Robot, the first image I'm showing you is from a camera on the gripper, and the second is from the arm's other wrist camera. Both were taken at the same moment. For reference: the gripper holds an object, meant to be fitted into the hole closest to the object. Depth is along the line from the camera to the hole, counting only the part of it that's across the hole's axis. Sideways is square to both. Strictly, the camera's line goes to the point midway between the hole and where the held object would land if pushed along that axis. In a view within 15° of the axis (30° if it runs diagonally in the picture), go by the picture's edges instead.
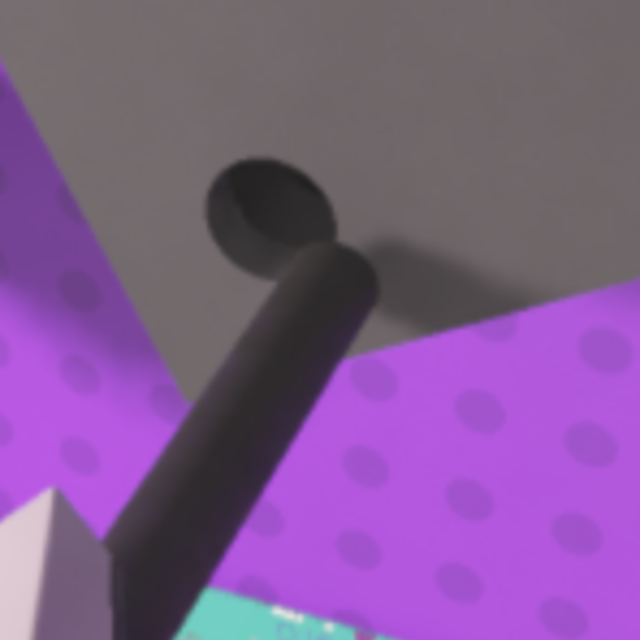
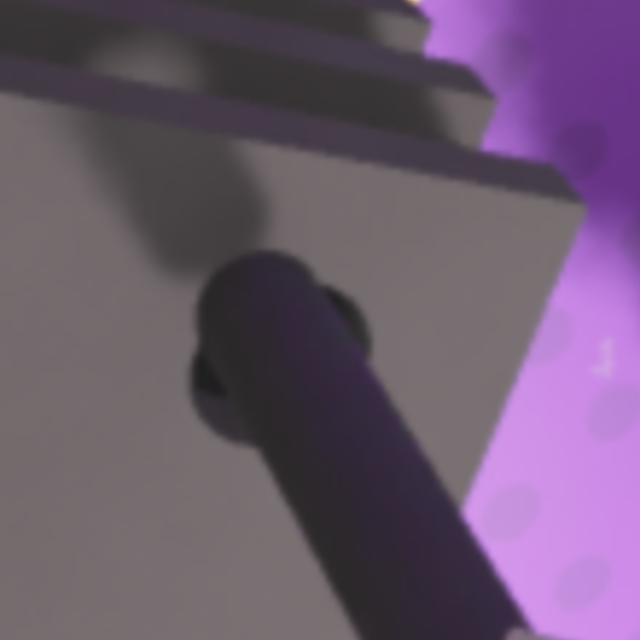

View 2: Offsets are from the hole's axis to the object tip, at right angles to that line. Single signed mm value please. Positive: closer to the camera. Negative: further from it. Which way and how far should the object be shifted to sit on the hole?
-7
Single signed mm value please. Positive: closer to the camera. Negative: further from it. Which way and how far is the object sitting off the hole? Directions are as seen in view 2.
7
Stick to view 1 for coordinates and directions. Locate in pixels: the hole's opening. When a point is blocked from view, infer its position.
[270, 220]
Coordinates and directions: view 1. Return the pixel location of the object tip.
[334, 282]
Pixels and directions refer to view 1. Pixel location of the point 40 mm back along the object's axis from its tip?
[160, 552]
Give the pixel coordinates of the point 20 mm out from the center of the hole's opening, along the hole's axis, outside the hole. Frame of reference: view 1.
[186, 334]
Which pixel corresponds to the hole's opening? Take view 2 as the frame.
[281, 364]
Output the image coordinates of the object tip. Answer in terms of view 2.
[257, 308]
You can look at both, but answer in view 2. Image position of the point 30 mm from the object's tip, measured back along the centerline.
[415, 582]
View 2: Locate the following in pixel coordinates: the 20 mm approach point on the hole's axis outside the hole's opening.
[383, 535]
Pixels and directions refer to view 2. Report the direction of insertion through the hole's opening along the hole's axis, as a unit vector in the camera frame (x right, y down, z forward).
[-0.46, -0.34, 0.82]
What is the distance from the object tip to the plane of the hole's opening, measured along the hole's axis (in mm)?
4 mm
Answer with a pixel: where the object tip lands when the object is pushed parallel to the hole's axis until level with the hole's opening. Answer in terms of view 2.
[237, 275]
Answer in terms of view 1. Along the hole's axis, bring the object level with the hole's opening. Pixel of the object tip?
[349, 259]
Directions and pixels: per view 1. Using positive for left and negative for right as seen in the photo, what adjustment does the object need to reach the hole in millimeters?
+7 mm
